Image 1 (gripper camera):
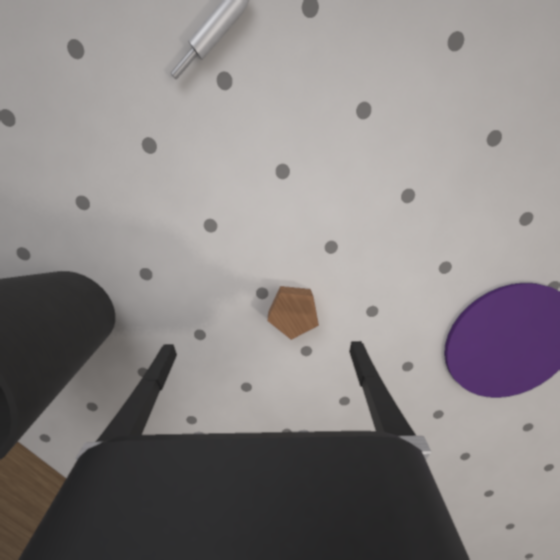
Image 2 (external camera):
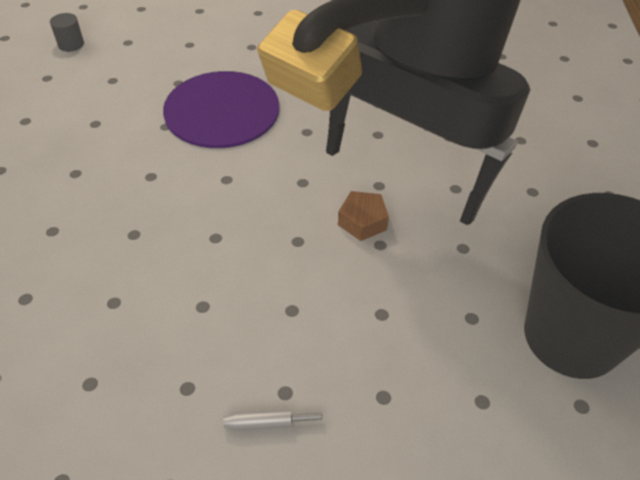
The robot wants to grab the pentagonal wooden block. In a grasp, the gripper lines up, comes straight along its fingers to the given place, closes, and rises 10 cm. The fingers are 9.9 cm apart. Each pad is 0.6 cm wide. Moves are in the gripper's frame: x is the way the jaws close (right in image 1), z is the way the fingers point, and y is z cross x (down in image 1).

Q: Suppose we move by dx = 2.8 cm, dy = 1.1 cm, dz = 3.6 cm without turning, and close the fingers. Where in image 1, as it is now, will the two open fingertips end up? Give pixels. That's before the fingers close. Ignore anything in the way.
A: (236, 321) and (374, 318)

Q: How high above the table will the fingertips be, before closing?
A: 0.8 cm

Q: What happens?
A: It's held firmly, and lifts cleanly.
